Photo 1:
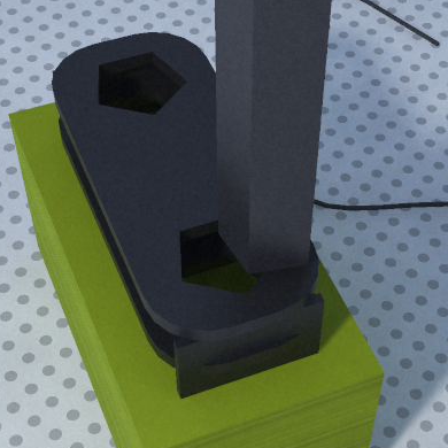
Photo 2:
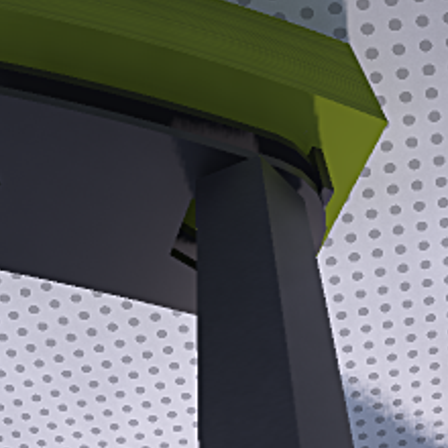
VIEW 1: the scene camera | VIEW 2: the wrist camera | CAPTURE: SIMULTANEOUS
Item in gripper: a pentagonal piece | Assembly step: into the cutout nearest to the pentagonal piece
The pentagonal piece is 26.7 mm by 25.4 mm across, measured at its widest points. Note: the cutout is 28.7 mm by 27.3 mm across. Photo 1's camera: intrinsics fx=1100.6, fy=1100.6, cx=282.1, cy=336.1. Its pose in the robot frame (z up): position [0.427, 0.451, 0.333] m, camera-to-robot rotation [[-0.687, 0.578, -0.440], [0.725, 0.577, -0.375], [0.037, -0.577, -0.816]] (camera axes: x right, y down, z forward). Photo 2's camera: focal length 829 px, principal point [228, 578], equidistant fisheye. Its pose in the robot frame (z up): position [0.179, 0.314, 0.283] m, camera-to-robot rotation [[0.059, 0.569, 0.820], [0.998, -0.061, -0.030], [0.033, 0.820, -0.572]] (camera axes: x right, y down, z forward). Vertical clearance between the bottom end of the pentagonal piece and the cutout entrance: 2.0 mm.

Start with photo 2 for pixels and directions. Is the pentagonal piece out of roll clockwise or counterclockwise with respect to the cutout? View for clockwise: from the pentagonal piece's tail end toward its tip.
counterclockwise
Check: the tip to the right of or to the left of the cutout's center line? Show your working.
Tip at [246, 204], cutout at [226, 240]
Gap along the axis ≈ 2.0 mm
Pushed straight in, it lands at [246, 200]
Its miss has a component of 23.2 px right
Scale that way ≈ 4.03 px/mm
Offset = 23.2 / 4.03 = 5.8 mm
Answer: right
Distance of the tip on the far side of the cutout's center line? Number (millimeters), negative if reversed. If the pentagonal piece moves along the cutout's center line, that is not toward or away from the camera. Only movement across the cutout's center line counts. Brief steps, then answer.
Photo 2: tip at [246, 204], cutout at [226, 240]
Photo 1: tip at [269, 237], cutout at [225, 253]
Let g be the gap along the axis, d the offset away from photo 2's camera, and s the offset to the right in photo 2
s ≈ 5.8 mm
In photo 2 it looks -8.7 mm out along the axis: 0.53 g + 0.85 d - 0.02 s = -8.7
In photo 1 it looks 4.4 mm out along the axis: 0.64 g - 0.55 d - 0.54 s = 4.4
Solving: g = 2.0 mm, d = -11.4 mm
Answer: -11.4
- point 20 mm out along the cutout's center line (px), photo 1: [224, 204]
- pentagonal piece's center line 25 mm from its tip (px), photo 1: [271, 174]
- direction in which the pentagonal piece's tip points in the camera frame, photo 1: [-0.04, 0.58, 0.82]
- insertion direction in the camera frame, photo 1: [-0.04, 0.58, 0.82]
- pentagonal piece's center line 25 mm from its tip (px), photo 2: [252, 258]
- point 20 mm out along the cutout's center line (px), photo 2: [228, 283]
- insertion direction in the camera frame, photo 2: [-0.03, -0.82, 0.57]
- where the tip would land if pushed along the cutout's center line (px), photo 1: [268, 242]
